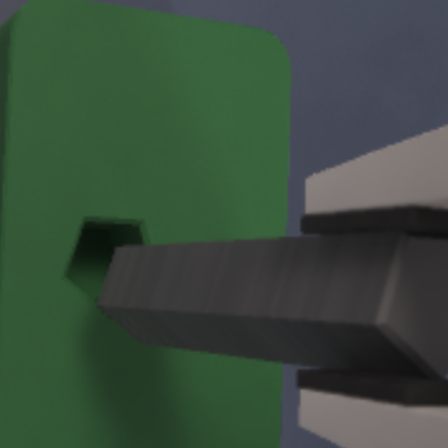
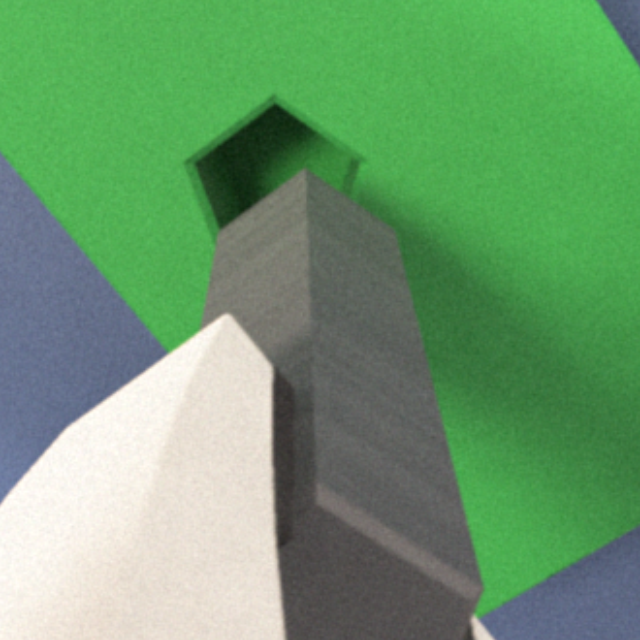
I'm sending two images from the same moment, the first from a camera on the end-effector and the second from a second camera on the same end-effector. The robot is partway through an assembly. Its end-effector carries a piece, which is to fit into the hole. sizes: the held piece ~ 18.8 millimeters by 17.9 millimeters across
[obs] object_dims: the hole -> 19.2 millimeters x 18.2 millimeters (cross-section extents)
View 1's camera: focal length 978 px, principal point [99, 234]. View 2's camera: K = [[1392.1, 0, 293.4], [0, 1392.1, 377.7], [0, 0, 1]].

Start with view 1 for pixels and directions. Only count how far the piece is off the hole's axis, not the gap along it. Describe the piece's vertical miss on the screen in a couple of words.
Too far down
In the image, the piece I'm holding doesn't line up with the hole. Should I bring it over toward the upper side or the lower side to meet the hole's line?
upper
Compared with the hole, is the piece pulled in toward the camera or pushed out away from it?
Pushed out
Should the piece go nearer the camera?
Yes
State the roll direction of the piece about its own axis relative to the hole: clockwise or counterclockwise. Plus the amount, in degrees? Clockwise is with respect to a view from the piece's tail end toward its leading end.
0°
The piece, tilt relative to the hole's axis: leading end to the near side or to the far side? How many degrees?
near side, 4°
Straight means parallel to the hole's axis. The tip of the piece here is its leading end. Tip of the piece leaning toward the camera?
Yes
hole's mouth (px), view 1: [112, 263]
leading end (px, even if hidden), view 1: [140, 290]
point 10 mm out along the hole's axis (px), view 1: [132, 262]
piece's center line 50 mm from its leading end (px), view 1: [302, 296]
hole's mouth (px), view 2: [277, 191]
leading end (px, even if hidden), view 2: [306, 256]
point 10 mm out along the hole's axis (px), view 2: [271, 217]
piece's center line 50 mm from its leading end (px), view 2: [312, 447]
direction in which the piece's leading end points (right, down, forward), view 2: [0.00, -0.37, 0.93]
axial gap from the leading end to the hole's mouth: 12 mm
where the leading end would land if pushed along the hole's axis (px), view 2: [311, 222]
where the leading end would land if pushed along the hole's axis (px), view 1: [116, 290]
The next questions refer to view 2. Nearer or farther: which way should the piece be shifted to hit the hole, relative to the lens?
Nearer
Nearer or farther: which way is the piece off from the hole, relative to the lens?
Farther
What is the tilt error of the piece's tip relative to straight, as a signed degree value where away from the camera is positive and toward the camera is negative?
+3°
